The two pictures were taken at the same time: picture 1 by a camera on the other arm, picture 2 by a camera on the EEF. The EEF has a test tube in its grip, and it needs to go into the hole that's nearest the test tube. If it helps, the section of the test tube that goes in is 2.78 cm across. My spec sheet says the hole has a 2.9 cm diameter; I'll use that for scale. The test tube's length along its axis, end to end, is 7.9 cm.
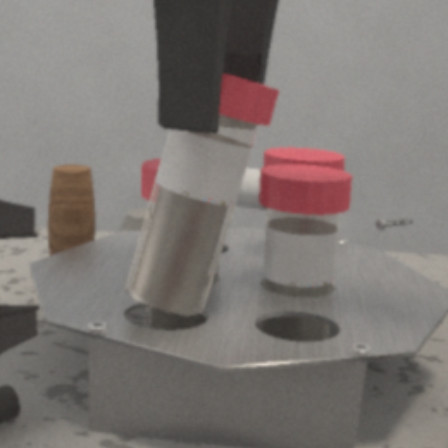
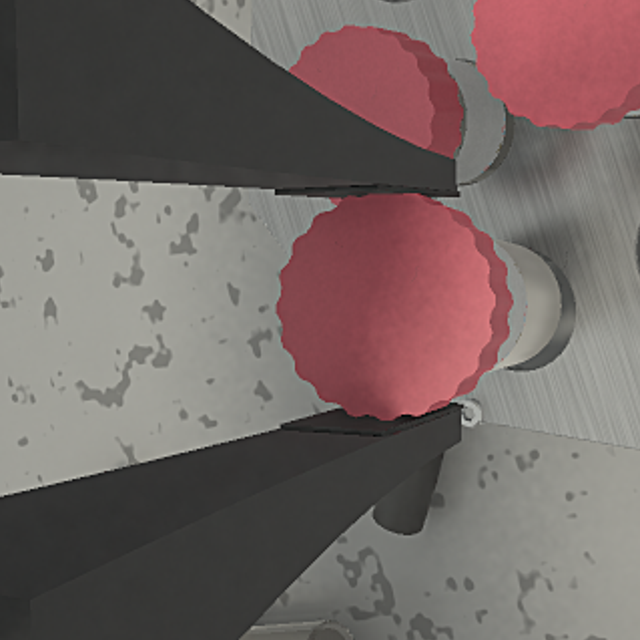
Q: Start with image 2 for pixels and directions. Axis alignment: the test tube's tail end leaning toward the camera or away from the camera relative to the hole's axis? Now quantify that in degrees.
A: 13 deg toward
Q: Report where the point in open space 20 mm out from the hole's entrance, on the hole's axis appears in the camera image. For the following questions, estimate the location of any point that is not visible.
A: [479, 322]
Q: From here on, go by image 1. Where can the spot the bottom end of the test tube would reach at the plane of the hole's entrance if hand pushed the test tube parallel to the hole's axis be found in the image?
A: [163, 312]
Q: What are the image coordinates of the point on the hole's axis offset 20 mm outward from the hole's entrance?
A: [168, 258]
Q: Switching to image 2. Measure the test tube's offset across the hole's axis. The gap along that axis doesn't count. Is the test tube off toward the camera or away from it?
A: away
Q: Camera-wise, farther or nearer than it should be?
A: Farther
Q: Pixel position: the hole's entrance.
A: [516, 309]
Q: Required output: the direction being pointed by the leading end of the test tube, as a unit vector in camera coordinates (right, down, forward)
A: [0.21, 0.04, 0.98]
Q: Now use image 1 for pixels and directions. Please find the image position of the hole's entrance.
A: [166, 315]
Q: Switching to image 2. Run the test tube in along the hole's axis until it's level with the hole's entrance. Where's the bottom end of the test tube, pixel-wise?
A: [508, 301]
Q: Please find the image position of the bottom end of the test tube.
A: [501, 304]
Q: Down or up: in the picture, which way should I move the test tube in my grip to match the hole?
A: down
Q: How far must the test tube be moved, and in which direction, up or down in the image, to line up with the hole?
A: 2.2 mm down
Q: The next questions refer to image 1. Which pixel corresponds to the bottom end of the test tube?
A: [163, 301]
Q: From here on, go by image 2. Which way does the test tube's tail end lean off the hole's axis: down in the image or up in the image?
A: up
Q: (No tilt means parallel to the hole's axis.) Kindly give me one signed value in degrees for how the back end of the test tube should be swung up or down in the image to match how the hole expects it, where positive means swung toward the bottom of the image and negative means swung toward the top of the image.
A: +4°
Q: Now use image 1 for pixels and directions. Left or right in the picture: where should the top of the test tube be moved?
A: Left
